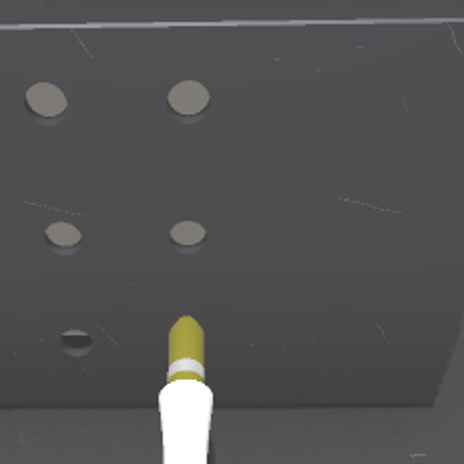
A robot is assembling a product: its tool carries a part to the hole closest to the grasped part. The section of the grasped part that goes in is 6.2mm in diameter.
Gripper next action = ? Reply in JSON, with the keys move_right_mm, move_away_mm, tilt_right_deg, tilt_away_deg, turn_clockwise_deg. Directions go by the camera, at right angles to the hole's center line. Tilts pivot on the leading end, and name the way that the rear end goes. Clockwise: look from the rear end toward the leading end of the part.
{"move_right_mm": 0.2, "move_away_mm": -2.8, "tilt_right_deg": 0, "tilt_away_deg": -3, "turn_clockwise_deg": 0}
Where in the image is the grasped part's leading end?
[186, 323]
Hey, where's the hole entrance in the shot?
[187, 238]
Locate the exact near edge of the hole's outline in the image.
[187, 221]
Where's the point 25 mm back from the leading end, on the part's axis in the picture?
[185, 434]
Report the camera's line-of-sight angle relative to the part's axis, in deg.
44.1°
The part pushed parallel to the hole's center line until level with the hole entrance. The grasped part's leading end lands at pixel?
[186, 251]
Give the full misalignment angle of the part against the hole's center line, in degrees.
3.4°
